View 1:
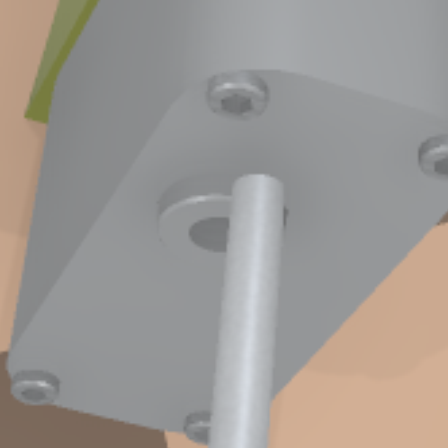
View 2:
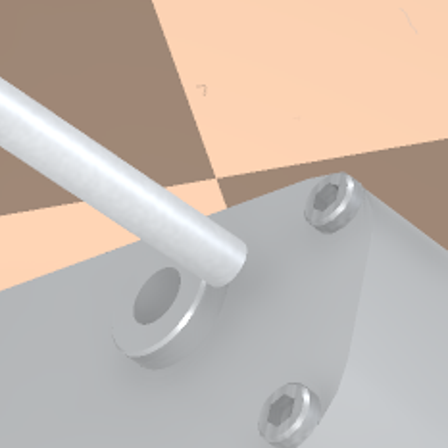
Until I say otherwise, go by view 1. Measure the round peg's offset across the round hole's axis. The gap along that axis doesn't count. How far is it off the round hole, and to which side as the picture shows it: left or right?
4.0 mm to the right
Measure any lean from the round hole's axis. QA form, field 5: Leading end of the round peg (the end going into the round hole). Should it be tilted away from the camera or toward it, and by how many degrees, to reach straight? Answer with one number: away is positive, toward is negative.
2°
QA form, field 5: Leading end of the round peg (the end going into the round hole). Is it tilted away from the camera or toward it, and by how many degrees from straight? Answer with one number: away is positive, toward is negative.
-2°
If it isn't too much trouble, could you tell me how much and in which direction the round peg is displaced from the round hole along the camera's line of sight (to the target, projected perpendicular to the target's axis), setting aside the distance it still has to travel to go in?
11.4 mm toward the camera
